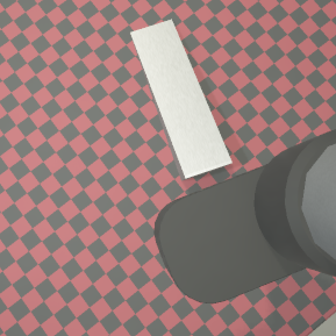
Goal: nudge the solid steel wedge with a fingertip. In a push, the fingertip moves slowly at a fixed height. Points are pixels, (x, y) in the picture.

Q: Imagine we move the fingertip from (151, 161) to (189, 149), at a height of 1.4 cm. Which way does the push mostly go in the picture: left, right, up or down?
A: right

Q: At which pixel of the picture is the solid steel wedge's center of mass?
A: (184, 115)

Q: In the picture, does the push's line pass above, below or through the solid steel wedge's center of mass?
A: Below it

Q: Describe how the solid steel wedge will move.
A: It slides, and turns counterclockwise by about 15° (seen from above).
